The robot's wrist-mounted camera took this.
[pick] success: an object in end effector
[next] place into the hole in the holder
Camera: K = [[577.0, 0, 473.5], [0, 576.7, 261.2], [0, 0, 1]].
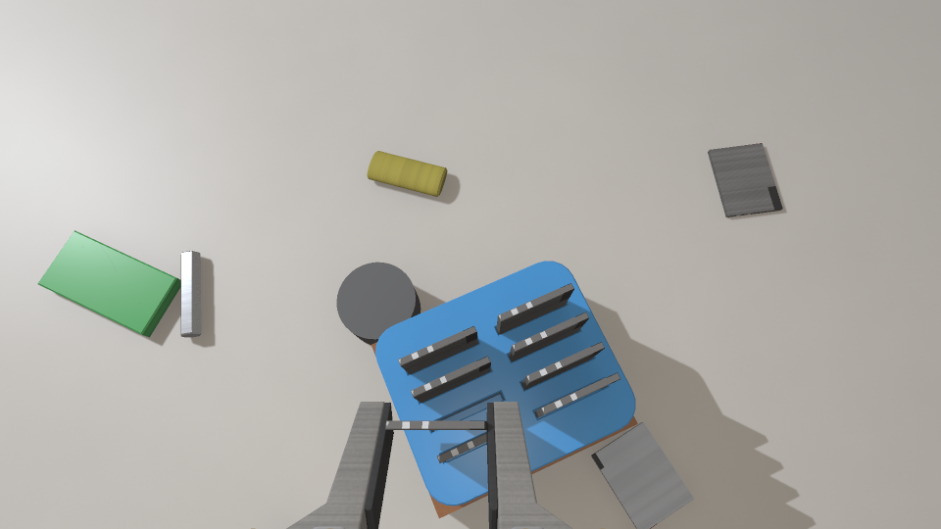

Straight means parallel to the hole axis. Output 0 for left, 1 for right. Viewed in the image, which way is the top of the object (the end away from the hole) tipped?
0
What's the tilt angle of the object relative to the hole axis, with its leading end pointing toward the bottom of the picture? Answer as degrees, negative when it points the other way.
-1
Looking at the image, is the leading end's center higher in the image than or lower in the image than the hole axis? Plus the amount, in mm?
Lower, 5 mm
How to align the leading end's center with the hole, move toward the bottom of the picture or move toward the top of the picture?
Up
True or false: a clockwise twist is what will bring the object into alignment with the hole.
False
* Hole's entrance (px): [466, 411]
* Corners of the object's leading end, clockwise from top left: [407, 422], [488, 422], [488, 430], [407, 430]
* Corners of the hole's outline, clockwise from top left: [428, 424], [500, 391], [504, 399], [431, 432]
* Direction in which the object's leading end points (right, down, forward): [0.05, 0.28, 0.96]
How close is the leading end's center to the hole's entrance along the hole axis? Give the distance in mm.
Hard to tell when looking along the axis: roughly 6 to 25 mm. A look from the side would help.
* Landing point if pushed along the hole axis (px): [449, 427]
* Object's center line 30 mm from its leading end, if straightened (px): [440, 423]
